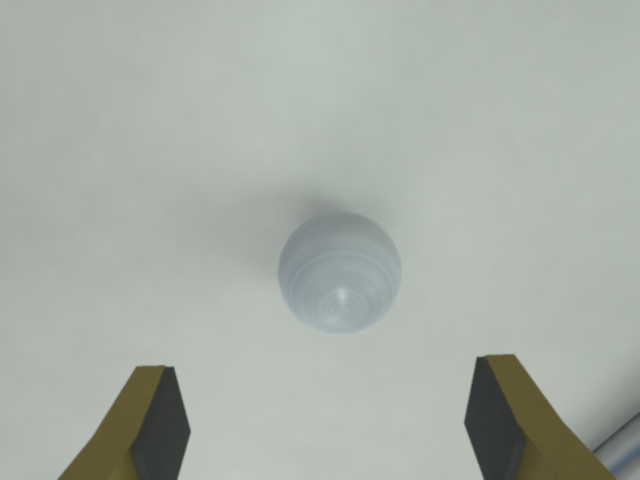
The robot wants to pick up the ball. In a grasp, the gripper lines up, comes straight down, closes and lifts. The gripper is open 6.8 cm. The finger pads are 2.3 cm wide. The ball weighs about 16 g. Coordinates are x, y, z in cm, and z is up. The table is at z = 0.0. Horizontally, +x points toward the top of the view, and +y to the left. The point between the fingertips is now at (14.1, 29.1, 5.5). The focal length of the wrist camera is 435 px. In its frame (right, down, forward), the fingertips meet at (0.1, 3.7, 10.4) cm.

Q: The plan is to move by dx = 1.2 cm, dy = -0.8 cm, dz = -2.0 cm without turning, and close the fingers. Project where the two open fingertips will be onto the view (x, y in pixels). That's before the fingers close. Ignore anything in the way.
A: (225, 304) and (481, 296)

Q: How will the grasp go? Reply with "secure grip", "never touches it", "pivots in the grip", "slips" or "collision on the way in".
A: slips

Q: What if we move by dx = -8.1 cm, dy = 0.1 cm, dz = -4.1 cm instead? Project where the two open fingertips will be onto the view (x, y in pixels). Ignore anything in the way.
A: (237, 455) and (402, 450)
